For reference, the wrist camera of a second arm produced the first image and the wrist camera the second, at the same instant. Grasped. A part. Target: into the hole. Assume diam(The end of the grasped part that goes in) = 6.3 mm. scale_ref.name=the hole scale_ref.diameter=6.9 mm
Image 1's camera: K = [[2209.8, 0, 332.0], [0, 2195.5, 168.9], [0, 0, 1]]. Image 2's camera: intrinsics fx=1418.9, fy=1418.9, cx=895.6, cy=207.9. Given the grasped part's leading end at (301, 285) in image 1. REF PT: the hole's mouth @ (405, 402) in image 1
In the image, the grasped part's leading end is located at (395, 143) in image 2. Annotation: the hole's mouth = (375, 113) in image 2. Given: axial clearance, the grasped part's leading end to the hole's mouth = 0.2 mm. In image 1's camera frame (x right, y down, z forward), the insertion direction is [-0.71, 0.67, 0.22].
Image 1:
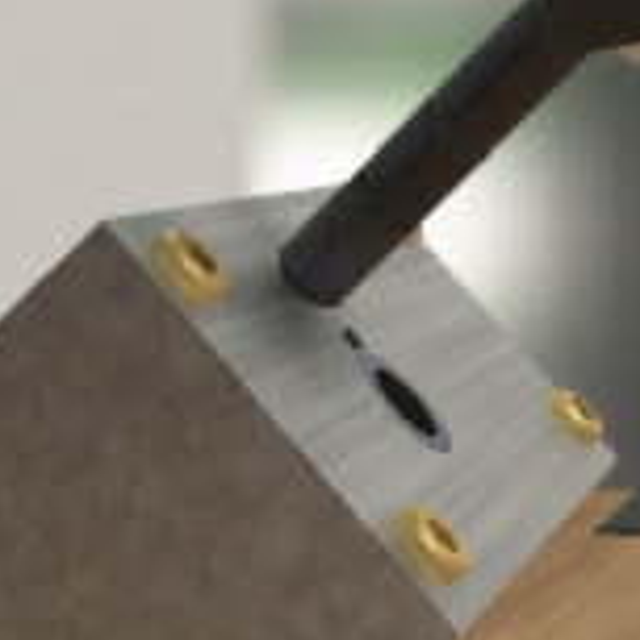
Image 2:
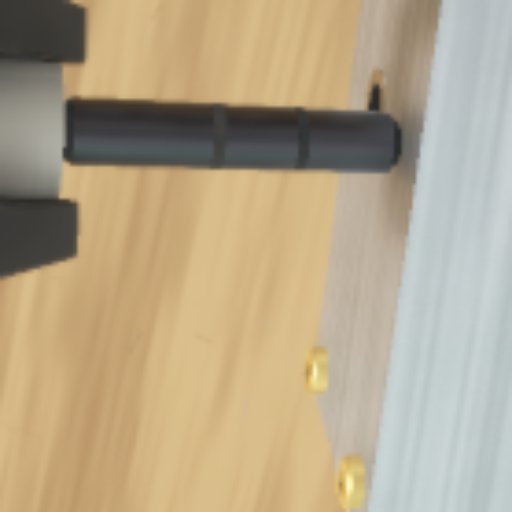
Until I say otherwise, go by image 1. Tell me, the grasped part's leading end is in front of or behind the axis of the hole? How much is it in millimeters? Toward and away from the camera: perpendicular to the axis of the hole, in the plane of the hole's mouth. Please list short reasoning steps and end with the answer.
Image 1: tip at (301, 285), hole at (405, 402)
Image 2: tip at (395, 143), hole at (375, 113)
Let g be the gap along the axis, d the offset away from image 1's camera, and s the offset downward in image 1
s ≈ -11.9 mm
In image 1 it looks 0.1 mm out along the axis: 0.96 g + 0.27 d + 0.01 s = 0.1
In image 2 it looks 2.9 mm across the axis (down is positive): 0.97 d - 0.25 s = 2.9
Solving: g = 0.2 mm, d = -0.1 mm
So: 0.1 mm in front
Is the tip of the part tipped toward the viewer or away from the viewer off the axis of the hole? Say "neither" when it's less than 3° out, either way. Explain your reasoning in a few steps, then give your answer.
Tip at (301, 285)
20 mm back along its center line: (483, 100)
If it were straight, that would be at (491, 109)
The difference has a component of 0.4 px away from the viewer
At about 2.11 px/mm, that's 0.4 / 2.11 = 0.2 mm
Its back end leans asin(0.2 / 20) = 1° that way, so its tip points toward the viewer
So: neither
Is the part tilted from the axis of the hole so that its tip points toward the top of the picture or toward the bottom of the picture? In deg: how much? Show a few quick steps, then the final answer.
Tip at (301, 285)
20 mm back along its center line: (483, 100)
If it were straight, that would be at (491, 109)
The difference has a component of 11.1 px toward the top of the picture
At about 13.43 px/mm, that's 11.1 / 13.43 = 0.8 mm
Its back end leans asin(0.8 / 20) = 2° that way, so its tip points toward the bottom of the picture
So: 2° down
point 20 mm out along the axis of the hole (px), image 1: (598, 228)
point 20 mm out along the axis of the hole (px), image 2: (172, 100)
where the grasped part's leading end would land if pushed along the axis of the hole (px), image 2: (398, 143)
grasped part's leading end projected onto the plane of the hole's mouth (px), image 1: (298, 287)
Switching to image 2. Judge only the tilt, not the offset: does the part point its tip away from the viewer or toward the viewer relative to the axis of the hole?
away
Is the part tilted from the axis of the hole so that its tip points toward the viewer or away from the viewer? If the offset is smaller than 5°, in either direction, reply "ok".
ok
